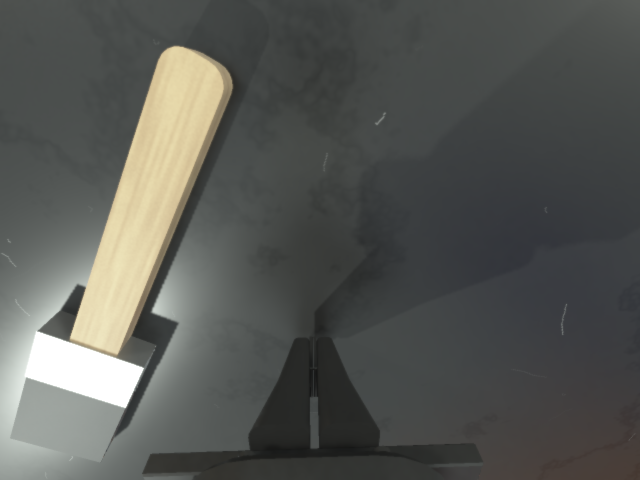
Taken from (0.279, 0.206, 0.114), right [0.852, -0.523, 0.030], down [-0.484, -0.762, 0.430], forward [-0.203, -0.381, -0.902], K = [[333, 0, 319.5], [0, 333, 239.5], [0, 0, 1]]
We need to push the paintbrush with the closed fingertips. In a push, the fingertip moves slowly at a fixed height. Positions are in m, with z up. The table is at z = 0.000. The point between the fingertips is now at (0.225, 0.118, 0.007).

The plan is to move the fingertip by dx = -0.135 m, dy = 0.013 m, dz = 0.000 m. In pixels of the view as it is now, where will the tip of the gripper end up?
(65, 449)

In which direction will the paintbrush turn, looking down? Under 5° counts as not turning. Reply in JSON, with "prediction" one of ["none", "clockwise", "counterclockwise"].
{"prediction": "clockwise"}

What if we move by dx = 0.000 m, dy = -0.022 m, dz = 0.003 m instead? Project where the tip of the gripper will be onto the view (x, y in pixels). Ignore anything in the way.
(340, 387)

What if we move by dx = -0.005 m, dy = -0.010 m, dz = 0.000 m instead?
(314, 369)
